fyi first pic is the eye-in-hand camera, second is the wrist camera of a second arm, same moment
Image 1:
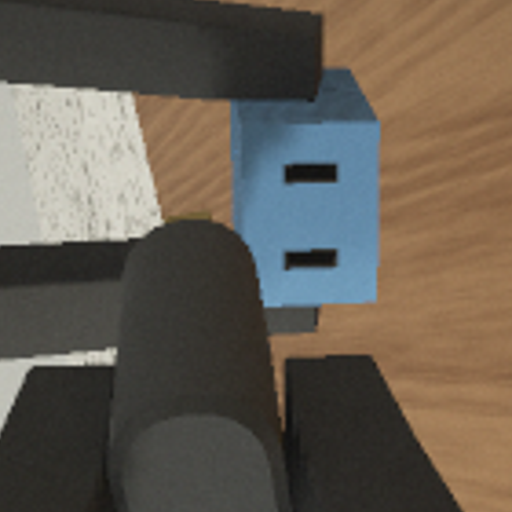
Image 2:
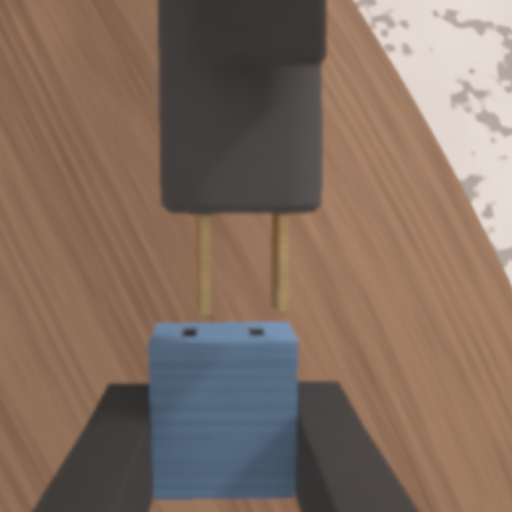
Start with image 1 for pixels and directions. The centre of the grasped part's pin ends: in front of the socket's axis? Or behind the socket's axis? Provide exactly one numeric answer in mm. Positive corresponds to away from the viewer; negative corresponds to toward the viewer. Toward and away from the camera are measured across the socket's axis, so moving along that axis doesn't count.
0.5
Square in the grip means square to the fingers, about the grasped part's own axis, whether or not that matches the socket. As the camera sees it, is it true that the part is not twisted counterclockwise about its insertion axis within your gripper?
No
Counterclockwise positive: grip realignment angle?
-8.2°
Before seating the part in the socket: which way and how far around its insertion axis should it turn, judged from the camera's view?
clockwise 8.2°
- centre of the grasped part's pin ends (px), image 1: x=196, y=261
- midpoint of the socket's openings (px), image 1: x=311, y=216
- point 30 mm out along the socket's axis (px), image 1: x=339, y=305
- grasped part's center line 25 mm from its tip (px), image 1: x=199, y=344
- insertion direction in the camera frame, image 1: [-0.01, -0.43, 0.90]
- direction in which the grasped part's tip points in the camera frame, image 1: [0.01, -0.44, 0.90]
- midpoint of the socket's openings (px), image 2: x=222, y=331
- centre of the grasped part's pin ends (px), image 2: x=241, y=312
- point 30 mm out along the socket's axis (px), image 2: x=220, y=172
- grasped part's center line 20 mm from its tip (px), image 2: x=241, y=190
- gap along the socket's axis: 6.7 mm
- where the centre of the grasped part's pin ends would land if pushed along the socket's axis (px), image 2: x=241, y=351
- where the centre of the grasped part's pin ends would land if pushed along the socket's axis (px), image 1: x=194, y=242
